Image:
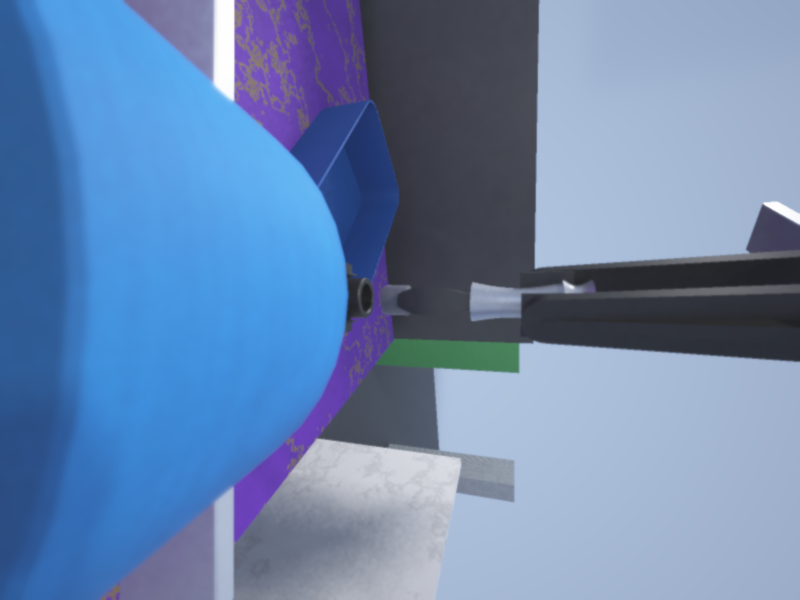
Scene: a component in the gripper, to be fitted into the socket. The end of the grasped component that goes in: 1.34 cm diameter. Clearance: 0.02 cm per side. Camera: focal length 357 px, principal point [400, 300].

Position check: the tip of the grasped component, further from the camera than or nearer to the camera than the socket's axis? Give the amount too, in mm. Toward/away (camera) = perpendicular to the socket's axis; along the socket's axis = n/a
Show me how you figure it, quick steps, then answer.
Leading end at [385, 299], socket at [367, 297]
Gap along the axis ≈ 10.9 mm
Pushed straight in, it lands at [364, 299]
Its miss has a component of 3.0 px nearer to the camera
Scale that way ≈ 0.83 px/mm
Offset = 3.0 / 0.83 = 3.6 mm
Final answer: 3.6 mm nearer

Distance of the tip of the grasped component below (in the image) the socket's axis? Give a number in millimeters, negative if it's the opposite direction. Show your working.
Leading end at [385, 299], socket at [367, 297]
Gap along the axis ≈ 10.9 mm
Pushed straight in, it lands at [364, 299]
Its miss has a component of 1.9 px toward the bottom of the picture
Scale that way ≈ 2.11 px/mm
Offset = 1.9 / 2.11 = 0.9 mm
Final answer: 0.9
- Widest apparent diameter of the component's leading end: 28 px
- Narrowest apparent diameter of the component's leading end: 10 px
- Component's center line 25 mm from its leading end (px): [439, 301]
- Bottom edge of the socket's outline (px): [367, 312]
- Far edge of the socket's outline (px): [372, 297]
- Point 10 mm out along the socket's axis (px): [386, 297]
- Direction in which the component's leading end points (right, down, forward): [-0.95, -0.02, 0.31]
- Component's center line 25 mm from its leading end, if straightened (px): [439, 299]
